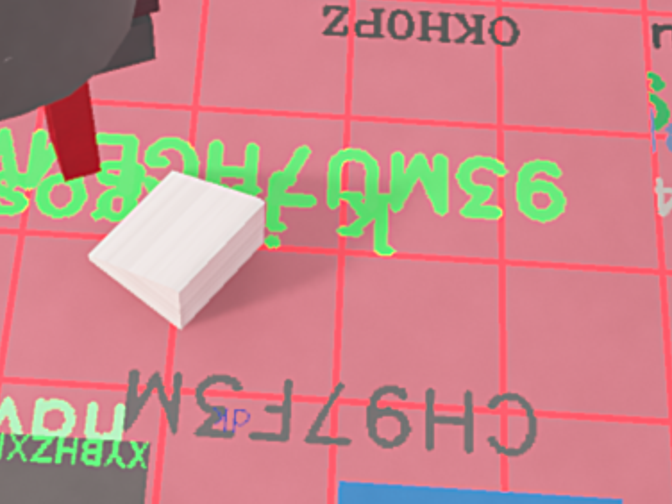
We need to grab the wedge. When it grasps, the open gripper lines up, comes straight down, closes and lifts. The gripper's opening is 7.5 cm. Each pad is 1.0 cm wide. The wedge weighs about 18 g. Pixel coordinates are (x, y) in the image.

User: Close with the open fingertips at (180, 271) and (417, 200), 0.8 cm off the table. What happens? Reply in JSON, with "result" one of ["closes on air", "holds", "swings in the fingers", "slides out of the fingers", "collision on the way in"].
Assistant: {"result": "collision on the way in"}
